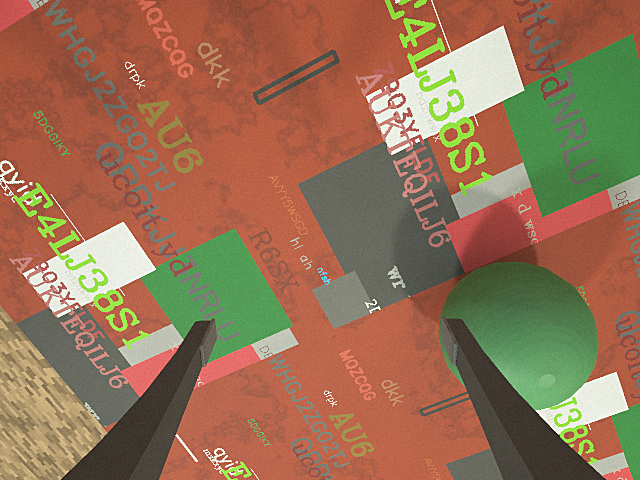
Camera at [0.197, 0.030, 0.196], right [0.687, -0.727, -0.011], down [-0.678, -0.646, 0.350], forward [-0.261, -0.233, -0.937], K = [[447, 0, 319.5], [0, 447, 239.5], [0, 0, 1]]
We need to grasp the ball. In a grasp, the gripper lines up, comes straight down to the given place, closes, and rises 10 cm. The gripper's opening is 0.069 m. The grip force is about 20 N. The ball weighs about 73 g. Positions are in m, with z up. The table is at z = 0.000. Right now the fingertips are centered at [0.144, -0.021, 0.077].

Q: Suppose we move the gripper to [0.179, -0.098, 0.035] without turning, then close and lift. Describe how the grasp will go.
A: It's held firmly, and lifts cleanly.

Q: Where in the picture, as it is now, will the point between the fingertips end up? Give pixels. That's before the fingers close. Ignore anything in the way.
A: [520, 332]

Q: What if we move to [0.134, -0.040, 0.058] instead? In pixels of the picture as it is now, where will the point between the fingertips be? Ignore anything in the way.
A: [345, 350]

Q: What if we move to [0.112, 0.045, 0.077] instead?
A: [89, 262]
